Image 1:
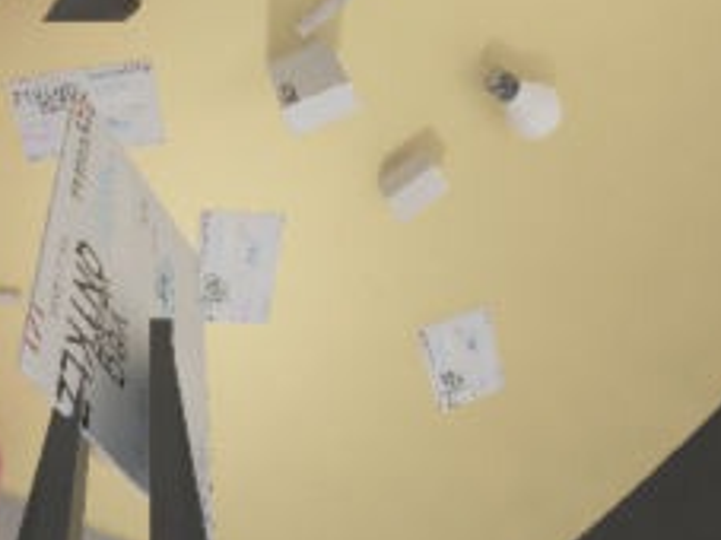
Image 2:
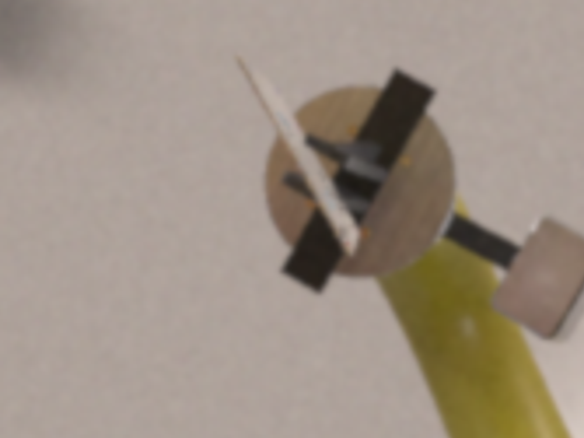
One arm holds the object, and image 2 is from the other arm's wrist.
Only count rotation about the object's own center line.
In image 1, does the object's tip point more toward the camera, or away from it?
Away

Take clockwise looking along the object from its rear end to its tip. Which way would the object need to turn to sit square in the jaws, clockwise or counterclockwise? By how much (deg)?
Clockwise, 31 deg
